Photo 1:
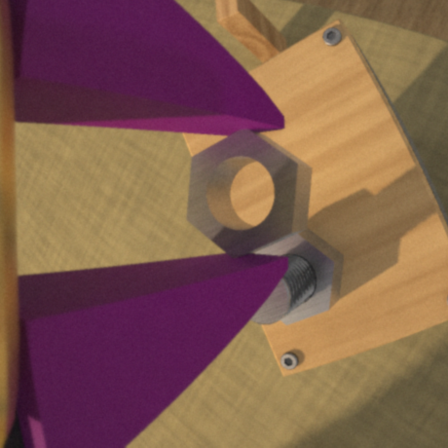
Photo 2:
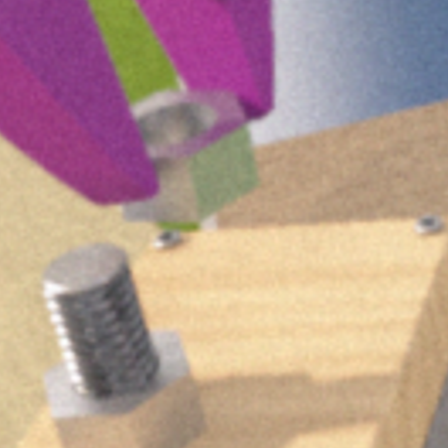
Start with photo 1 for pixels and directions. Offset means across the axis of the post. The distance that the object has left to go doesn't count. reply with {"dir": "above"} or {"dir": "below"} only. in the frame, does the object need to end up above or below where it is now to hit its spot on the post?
{"dir": "below"}

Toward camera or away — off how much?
8.4 mm toward the camera.

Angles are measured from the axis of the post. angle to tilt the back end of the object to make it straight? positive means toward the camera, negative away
-3.7°

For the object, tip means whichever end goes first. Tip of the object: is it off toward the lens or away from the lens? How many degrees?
Away from the lens, 3.7°
